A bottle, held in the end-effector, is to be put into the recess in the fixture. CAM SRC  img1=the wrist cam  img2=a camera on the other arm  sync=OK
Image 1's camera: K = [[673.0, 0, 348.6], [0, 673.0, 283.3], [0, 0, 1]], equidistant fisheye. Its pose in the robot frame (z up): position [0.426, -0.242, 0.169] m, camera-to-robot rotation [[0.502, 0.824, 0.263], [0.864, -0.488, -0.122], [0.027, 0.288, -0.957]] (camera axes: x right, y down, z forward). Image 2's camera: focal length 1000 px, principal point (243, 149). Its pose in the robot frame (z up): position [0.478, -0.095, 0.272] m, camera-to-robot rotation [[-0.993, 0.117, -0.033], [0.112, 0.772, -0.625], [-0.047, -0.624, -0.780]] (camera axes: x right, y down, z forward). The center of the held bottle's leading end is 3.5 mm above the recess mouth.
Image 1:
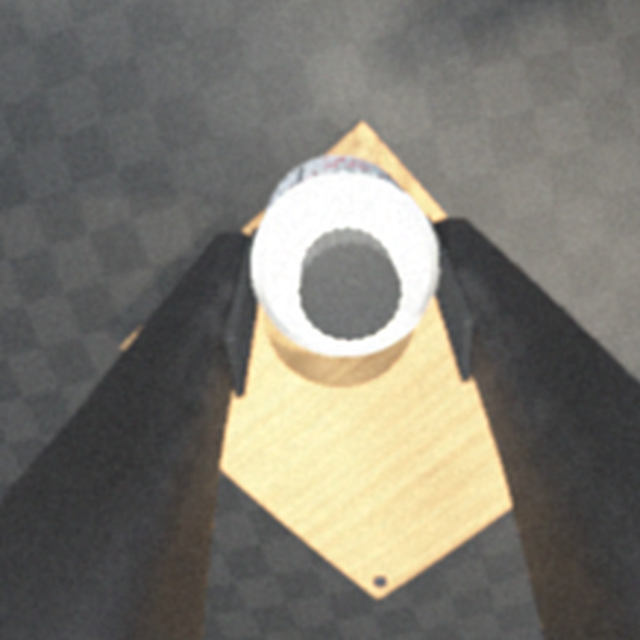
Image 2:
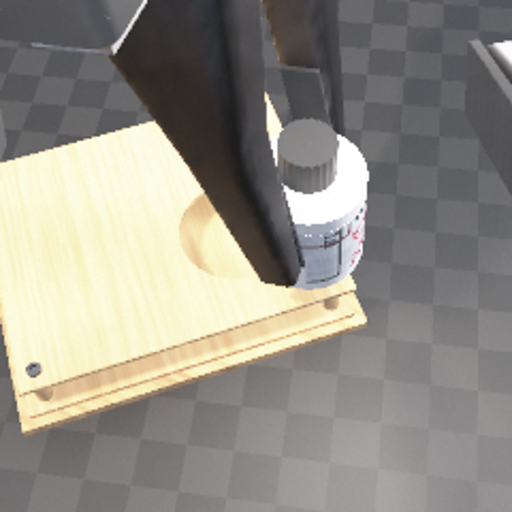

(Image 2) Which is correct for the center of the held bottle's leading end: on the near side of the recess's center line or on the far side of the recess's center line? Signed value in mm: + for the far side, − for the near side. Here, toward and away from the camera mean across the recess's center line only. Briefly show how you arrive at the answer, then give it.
Image 2: leading end at (308, 246), recess at (237, 228)
Image 1: leading end at (338, 225), recess at (339, 319)
Let g be the gap along the axis, d the offset away from image 2's camera, and s the offset to the right in image 2
s ≈ 21.1 mm
In image 2 it looks -7.0 mm out along the axis: 0.56 g + 0.82 d - 0.05 s = -7.0
In image 1 it looks 0.6 mm across the axis (right is positive): -0.92 d - 0.39 s = 0.6
Solving: g = 3.4 mm, d = -9.6 mm
Answer: -9.6
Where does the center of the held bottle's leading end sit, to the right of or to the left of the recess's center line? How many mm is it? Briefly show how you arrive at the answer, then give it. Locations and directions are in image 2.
Leading end at (308, 246), recess at (237, 228)
Gap along the axis ≈ 3.5 mm
Pushed straight in, it lands at (308, 252)
Its miss has a component of 70.1 px right
Scale that way ≈ 3.32 px/mm
Offset = 70.1 / 3.32 = 21.1 mm
Answer: 21.1 mm right
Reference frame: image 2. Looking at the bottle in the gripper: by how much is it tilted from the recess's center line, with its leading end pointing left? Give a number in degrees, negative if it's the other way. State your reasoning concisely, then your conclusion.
Leading end at (308, 246)
30 mm back along its center line: (308, 187)
If it were straight, that would be at (308, 185)
The difference has a component of 0.8 px left
At about 3.69 px/mm, that's 0.8 / 3.69 = 0.2 mm
Its tail end leans asin(0.2 / 30) = 0° that way
Answer: 0
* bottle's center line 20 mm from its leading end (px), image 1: (342, 247)
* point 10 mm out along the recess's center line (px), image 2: (235, 209)
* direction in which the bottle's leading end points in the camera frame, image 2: [0.05, 0.61, 0.79]
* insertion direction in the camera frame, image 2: [0.05, 0.62, 0.78]
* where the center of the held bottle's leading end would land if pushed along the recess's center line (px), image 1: (338, 222)
